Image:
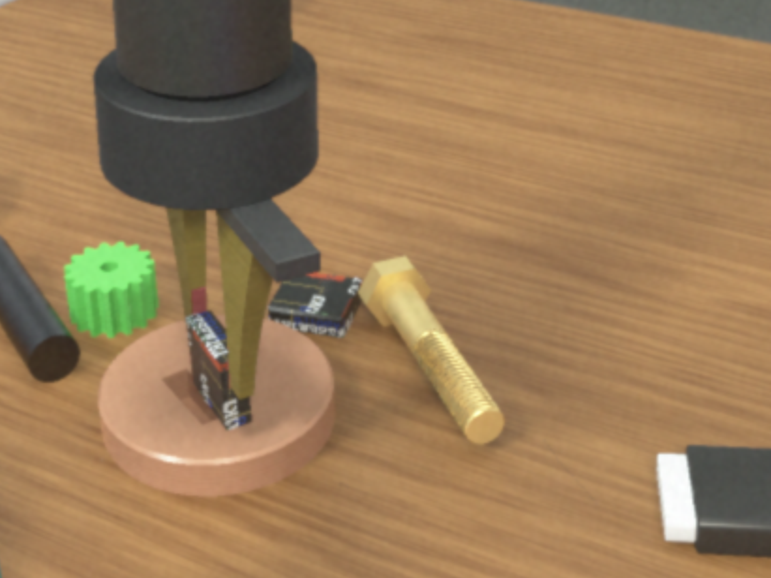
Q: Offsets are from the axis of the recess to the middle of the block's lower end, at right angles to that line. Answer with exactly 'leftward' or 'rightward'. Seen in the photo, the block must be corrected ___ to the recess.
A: leftward
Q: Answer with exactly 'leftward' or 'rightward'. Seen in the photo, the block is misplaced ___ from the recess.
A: rightward
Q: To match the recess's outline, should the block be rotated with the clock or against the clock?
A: against
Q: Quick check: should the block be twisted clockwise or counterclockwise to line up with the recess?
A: counterclockwise
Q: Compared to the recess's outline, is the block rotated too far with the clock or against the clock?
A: with
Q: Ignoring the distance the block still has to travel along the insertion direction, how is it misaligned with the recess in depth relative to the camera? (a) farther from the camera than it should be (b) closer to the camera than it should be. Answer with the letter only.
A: b
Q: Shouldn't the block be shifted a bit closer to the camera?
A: No
